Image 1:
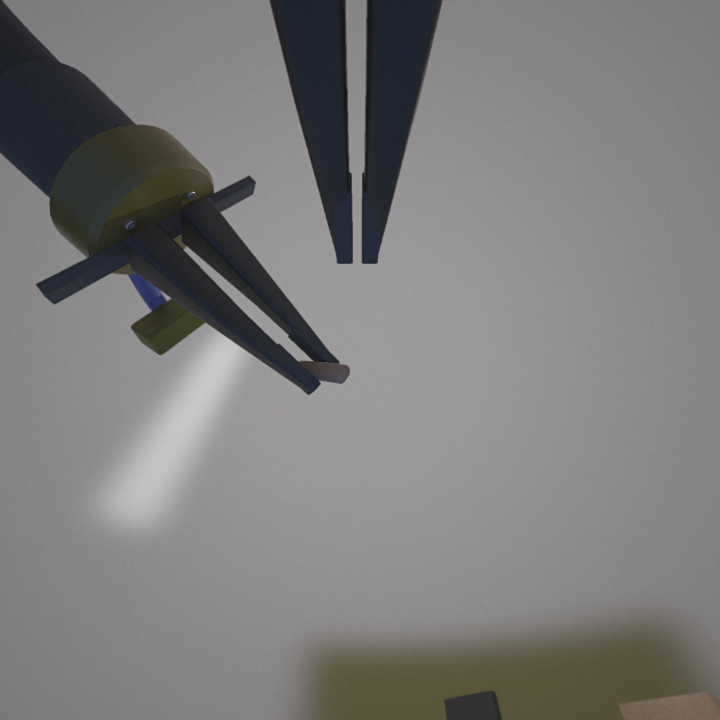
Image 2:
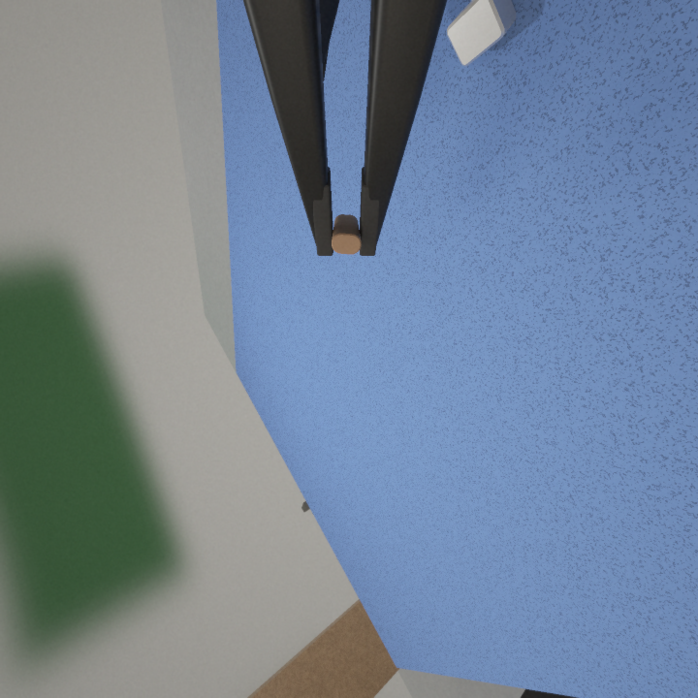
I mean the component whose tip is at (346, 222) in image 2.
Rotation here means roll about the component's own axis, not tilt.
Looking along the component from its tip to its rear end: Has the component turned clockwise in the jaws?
no
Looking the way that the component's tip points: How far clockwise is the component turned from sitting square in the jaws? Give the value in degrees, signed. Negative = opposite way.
+4
